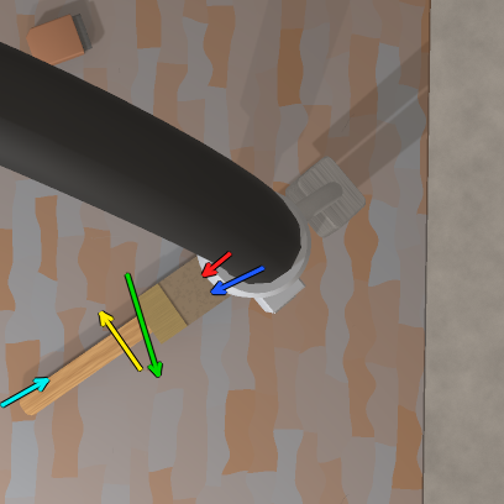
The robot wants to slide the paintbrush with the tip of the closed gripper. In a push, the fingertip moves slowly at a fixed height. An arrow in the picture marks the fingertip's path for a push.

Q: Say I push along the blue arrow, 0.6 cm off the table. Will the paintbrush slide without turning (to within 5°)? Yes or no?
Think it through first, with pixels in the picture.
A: The push goes from (262, 268) to (213, 292).
In the picture, it goes mostly left.
The center of mass is at (139, 327).
The push's line passes through the center of mass.
Pushing left, through the center of mass, slides it with almost no turn.
Answer: Yes
